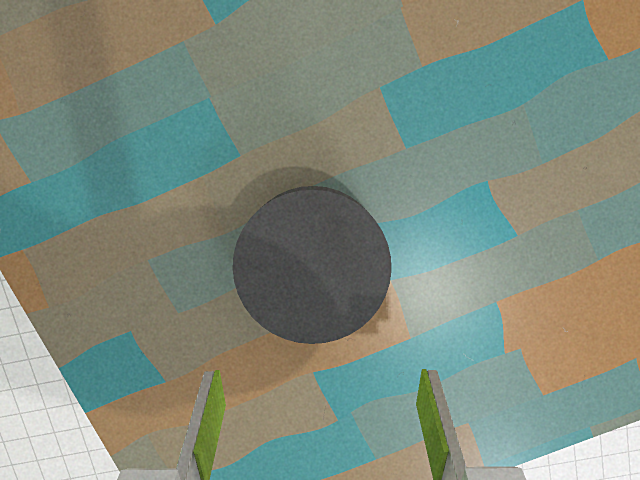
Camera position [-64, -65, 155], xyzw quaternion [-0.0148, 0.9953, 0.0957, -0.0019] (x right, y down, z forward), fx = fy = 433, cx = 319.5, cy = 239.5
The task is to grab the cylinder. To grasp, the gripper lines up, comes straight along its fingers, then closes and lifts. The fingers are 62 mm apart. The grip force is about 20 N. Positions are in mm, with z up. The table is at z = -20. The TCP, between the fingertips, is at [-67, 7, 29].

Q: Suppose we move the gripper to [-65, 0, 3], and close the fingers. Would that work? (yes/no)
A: no
